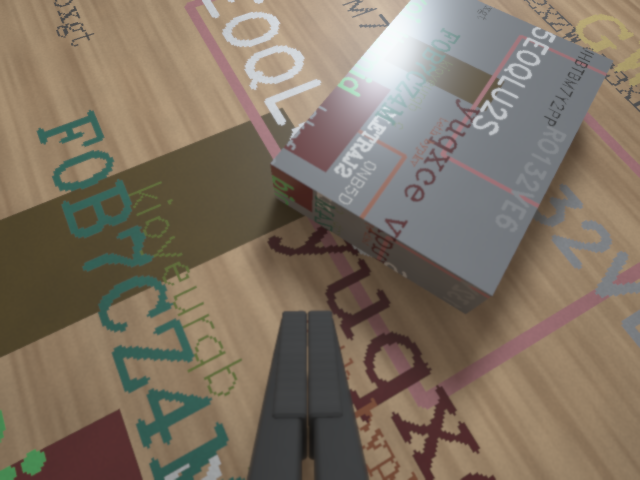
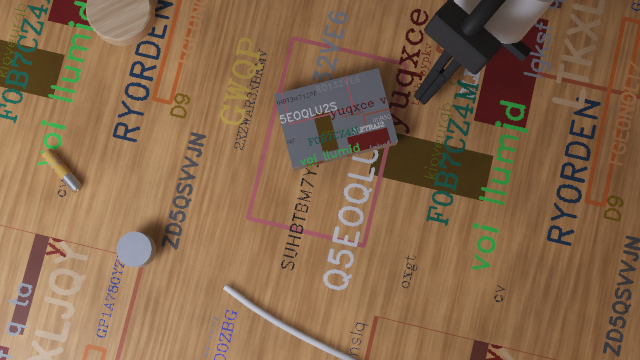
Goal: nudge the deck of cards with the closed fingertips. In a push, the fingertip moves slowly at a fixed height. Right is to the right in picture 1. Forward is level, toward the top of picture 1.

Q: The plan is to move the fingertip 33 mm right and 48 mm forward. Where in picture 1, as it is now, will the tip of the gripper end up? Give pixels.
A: (416, 170)

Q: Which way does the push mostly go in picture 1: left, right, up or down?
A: up

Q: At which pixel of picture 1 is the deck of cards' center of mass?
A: (445, 128)

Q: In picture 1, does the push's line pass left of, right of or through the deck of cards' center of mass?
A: Through it

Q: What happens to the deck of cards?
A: It slides along with almost no turn.
